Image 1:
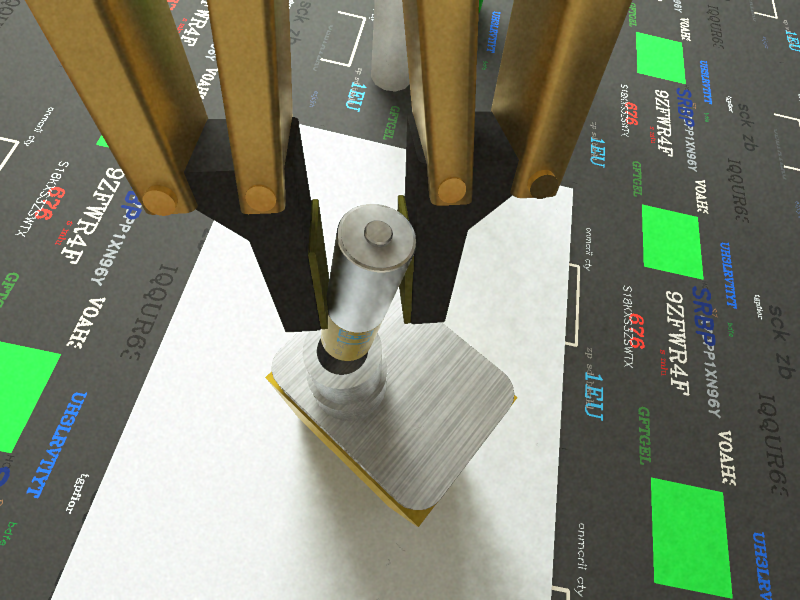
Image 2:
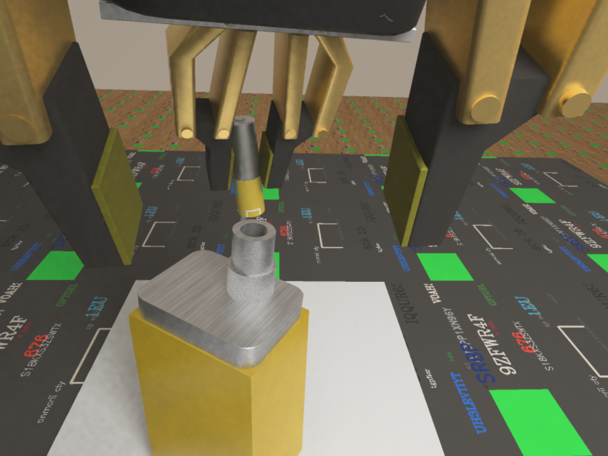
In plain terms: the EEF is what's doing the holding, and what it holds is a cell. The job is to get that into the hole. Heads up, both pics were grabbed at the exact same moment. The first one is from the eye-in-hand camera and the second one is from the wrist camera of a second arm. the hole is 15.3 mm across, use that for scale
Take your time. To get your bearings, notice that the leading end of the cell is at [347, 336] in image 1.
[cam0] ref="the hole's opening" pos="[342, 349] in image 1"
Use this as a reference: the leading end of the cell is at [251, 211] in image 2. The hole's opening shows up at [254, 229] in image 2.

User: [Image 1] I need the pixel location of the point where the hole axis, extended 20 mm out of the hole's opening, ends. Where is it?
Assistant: [337, 324]

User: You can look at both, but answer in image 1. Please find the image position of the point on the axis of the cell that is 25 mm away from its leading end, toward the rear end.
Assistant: [358, 297]

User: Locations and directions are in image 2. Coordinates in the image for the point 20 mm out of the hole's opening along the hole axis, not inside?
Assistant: [256, 196]

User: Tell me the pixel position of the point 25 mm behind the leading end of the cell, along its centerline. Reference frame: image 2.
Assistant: [245, 168]

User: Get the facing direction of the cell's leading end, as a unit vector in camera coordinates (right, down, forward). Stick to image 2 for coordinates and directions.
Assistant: [0.05, 0.84, 0.53]

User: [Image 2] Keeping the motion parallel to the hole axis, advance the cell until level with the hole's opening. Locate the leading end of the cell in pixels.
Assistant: [250, 229]

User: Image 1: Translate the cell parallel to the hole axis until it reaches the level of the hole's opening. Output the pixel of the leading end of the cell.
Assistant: [349, 350]

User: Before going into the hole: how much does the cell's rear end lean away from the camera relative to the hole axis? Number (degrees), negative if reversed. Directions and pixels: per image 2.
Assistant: -2

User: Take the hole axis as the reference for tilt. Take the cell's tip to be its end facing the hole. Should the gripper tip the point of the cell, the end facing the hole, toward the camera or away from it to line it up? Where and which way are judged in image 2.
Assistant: Toward the camera

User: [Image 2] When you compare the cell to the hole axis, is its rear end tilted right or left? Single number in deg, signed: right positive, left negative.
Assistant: -9
